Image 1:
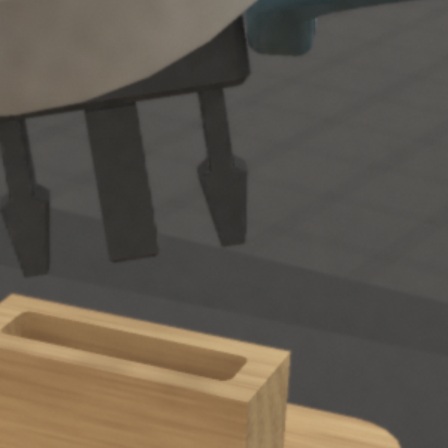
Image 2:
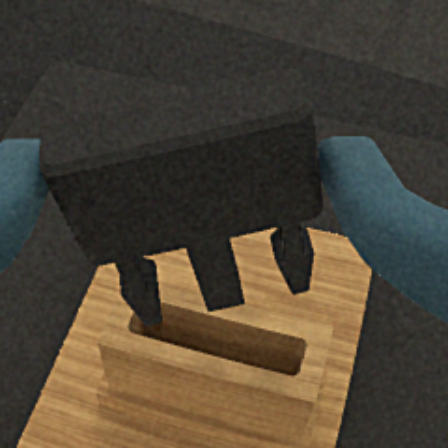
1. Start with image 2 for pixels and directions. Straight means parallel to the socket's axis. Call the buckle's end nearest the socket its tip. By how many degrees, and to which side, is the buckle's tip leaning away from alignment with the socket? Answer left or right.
11.4 degrees, right
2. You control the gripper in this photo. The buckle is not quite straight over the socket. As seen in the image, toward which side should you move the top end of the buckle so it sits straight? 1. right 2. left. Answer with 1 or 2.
1
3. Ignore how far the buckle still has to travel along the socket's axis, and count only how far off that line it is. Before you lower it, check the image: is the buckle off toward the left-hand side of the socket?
No
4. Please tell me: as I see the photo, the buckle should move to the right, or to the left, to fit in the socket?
To the left
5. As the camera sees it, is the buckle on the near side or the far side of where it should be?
the far side
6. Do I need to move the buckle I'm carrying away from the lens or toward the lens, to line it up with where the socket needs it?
I need to move it toward the lens.
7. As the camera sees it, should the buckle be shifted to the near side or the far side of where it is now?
the near side
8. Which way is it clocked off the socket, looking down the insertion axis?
Counterclockwise
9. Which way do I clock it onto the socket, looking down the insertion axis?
Clockwise
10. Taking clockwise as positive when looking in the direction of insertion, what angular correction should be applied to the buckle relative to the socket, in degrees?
24.6°
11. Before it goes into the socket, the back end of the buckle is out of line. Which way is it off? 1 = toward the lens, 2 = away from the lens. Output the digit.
2
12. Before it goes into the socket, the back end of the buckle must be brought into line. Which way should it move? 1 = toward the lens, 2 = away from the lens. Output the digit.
1
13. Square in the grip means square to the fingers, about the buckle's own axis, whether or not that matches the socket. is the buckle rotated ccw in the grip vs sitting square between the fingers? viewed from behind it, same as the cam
yes
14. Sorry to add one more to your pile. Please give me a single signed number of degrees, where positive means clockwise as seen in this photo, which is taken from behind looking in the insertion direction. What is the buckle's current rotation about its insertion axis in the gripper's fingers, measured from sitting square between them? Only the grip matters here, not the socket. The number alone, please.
-6.6
